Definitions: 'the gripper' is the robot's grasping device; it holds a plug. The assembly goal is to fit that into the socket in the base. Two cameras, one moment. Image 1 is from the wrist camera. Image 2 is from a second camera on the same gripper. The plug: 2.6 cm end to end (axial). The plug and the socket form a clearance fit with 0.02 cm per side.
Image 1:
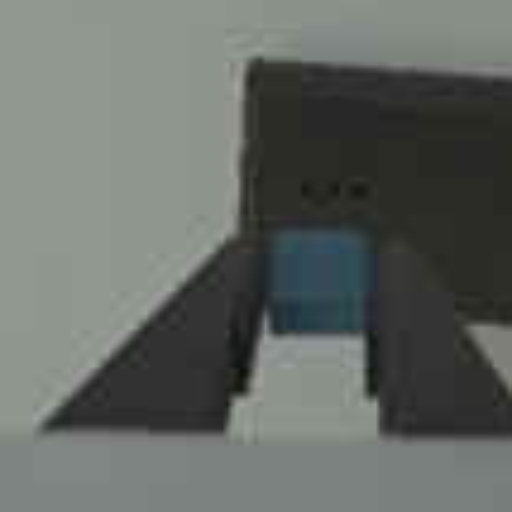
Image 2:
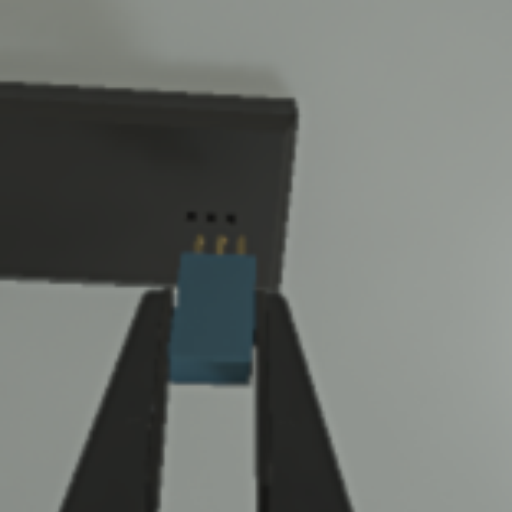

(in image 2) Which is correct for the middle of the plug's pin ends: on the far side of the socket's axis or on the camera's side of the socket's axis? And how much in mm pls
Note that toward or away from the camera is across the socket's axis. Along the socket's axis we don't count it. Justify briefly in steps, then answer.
Image 2: tip at (220, 239), socket at (210, 218)
Image 1: tip at (318, 230), socket at (334, 191)
Let g be the gap along the axis, d the offset away from image 2's camera, and s the offset to the right in image 2
s ≈ 1.1 mm
In image 2 it looks 2.6 mm out along the axis: 0.46 g + 0.89 d - 0.01 s = 2.6
In image 1 it looks 4.1 mm out along the axis: 0.33 g - 0.9 d + 0.29 s = 4.1
Solving: g = 8.1 mm, d = -1.2 mm
=> 1.2 mm to the camera's side

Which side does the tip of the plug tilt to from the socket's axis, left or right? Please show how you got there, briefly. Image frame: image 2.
Tip at (220, 239)
20 mm back along its center line: (212, 337)
If it were straight, that would be at (227, 329)
The difference has a component of 15.7 px left
At about 9.39 px/mm, that's 15.7 / 9.39 = 1.7 mm
Its tail end leans asin(1.7 / 20) = 5° that way, so its tip points right
=> Right

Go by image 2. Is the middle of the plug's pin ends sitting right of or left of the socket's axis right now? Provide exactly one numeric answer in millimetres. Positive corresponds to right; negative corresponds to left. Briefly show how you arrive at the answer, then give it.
Tip at (220, 239), socket at (210, 218)
Gap along the axis ≈ 8.1 mm
Pushed straight in, it lands at (218, 208)
Its miss has a component of 8.4 px right
Scale that way ≈ 7.9 px/mm
Offset = 8.4 / 7.9 = 1.1 mm
=> 1.1

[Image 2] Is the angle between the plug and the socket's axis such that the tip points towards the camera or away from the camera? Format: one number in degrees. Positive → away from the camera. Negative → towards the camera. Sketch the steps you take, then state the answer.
If it were straight, the plug would be seen about 28° from end-on
It's seen about 31° from end-on
Its tail end leans 31 - 28 = 3° away from the camera, so its tip points towards the camera
=> -3
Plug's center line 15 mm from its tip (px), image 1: (317, 277)
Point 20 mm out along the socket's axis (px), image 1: (318, 260)
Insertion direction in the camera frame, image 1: [0.09, -0.35, 0.93]
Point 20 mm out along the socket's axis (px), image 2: (216, 300)
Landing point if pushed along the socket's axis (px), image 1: (325, 203)
